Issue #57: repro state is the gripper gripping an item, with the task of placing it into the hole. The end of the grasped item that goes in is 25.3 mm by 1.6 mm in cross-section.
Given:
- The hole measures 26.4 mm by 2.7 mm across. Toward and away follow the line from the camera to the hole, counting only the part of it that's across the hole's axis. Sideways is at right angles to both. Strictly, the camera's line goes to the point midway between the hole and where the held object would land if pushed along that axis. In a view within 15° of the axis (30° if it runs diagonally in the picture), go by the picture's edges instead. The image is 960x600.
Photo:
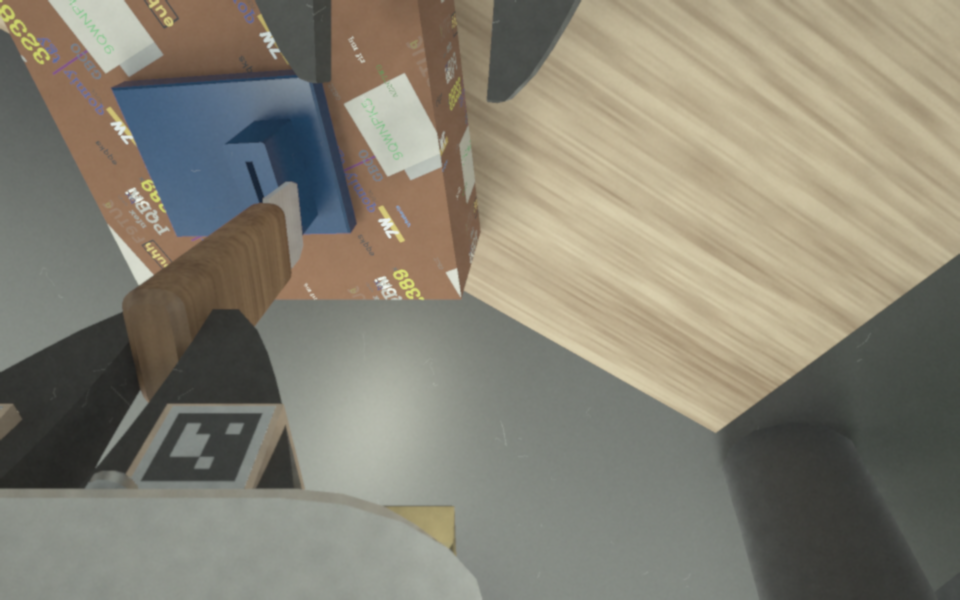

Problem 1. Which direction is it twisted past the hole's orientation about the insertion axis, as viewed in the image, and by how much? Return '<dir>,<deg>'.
clockwise,5
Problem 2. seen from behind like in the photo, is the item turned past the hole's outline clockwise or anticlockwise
clockwise
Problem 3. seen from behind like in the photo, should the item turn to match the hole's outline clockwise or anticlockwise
anticlockwise
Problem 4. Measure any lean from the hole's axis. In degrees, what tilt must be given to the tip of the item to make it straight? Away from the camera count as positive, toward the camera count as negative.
-18°
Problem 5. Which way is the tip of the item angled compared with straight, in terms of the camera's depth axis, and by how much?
Away from the camera, 18°
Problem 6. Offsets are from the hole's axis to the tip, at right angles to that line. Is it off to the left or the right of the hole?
right
